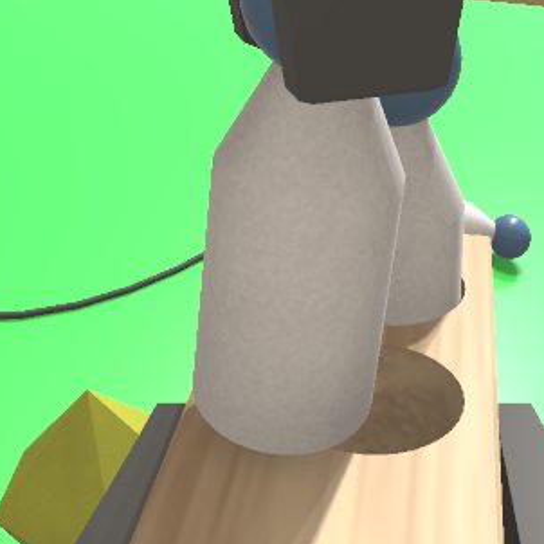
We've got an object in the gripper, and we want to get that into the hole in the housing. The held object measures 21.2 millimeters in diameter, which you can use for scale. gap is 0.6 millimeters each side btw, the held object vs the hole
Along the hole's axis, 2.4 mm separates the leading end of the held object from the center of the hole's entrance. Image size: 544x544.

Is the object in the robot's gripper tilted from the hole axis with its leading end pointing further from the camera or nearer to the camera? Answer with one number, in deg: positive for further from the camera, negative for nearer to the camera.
7
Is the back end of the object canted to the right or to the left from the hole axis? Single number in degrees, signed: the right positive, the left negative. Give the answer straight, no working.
6
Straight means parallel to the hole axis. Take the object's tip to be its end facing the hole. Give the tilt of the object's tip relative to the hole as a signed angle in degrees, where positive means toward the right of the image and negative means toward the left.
-6°
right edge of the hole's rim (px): (463, 395)
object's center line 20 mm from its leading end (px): (299, 244)
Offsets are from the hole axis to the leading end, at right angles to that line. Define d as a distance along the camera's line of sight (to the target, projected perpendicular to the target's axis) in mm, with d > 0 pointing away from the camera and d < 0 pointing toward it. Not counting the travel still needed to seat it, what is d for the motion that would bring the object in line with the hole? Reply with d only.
2.9
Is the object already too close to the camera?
Yes
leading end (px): (282, 389)
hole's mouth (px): (371, 394)
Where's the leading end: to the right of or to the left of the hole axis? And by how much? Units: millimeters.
10.6 mm left
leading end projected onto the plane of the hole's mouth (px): (282, 408)
